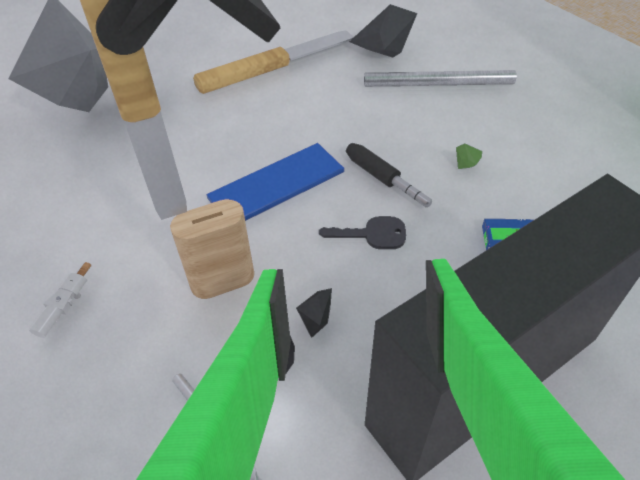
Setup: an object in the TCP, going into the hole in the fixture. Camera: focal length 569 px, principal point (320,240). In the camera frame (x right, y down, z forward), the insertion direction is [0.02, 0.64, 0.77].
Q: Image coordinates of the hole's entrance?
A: (207,217)

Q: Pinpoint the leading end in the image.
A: (174,215)

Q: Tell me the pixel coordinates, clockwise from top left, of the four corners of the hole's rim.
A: (191,220), (221,211), (223,214), (192,224)

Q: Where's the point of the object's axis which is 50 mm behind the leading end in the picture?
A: (147,133)

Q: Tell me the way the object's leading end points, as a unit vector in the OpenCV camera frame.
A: [0.02, 0.64, 0.77]

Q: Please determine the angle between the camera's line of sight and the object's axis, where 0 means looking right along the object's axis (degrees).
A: 45°

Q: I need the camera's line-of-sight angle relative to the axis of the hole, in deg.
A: 44°

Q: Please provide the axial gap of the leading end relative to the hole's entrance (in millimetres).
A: 8 mm

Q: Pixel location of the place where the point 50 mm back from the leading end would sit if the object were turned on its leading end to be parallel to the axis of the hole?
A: (147,133)

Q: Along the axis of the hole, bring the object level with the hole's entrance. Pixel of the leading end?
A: (177,226)

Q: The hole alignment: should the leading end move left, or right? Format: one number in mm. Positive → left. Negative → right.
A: -15

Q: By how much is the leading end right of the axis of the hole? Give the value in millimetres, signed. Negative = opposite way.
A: -15

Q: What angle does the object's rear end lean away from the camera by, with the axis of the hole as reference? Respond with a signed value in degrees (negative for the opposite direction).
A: 0
